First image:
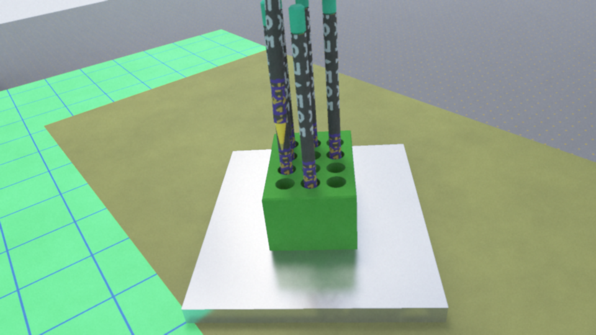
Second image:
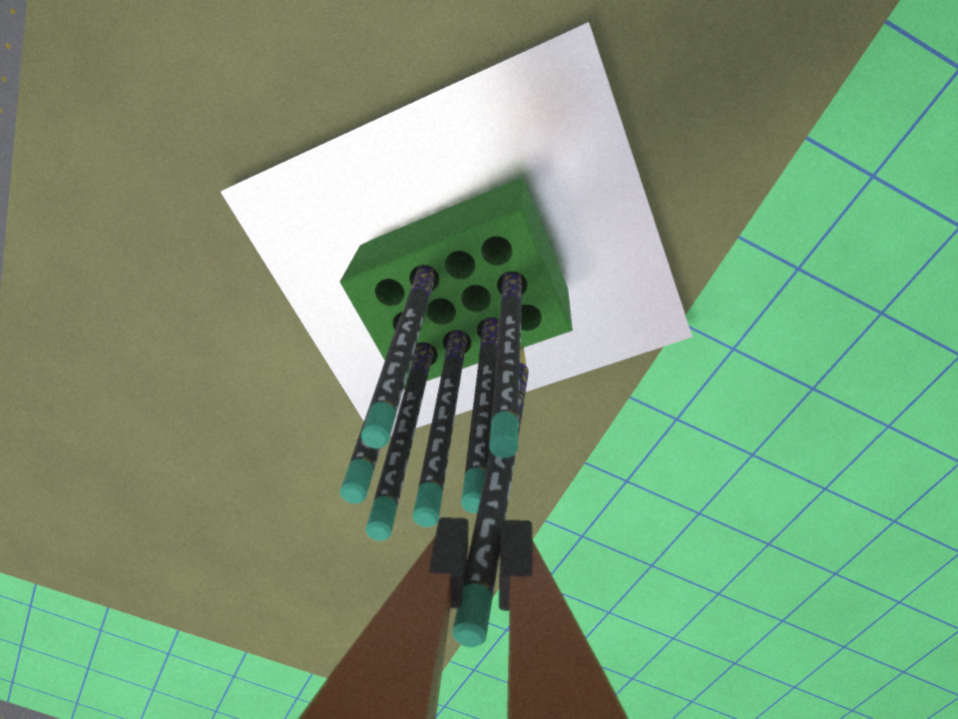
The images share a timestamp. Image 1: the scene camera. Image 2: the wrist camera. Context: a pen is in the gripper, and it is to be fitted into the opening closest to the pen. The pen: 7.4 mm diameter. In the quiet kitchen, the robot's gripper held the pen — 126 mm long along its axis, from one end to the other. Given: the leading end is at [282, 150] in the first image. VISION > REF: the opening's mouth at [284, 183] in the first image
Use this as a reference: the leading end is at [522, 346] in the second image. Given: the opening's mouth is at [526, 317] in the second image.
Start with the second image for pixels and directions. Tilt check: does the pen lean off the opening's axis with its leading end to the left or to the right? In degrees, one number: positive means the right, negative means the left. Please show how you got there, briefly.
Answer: Leading end at [522, 346]
50 mm back along its center line: [507, 427]
If it were straight, that would be at [521, 428]
The difference has a component of 13.6 px to the left
At about 3.32 px/mm, that's 13.6 / 3.32 = 4.1 mm
Its back end leans asin(4.1 / 50) = 5° that way, so its leading end points to the right
Answer: 5

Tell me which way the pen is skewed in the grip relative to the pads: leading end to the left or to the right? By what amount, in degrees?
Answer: 5° right

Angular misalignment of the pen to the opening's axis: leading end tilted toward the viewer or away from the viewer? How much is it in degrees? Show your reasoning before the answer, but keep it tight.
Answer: Leading end at [522, 346]
50 mm back along its center line: [507, 427]
If it were straight, that would be at [521, 428]
The difference has a component of 0.4 px toward the viewer
At about 2.69 px/mm, that's 0.4 / 2.69 = 0.1 mm
Its back end leans asin(0.1 / 50) = 0° that way
Answer: 0°
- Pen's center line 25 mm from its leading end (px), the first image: [279, 108]
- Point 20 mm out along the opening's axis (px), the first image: [281, 154]
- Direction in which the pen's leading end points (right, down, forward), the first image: [0.05, 0.87, 0.49]
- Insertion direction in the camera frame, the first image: [0.09, 0.83, 0.55]
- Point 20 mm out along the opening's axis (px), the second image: [526, 342]
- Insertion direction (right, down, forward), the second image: [0.06, -0.51, 0.86]
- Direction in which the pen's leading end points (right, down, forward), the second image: [0.14, -0.50, 0.85]
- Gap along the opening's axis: 22.4 mm
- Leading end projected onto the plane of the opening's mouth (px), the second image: [523, 317]
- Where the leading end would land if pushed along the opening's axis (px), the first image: [286, 182]
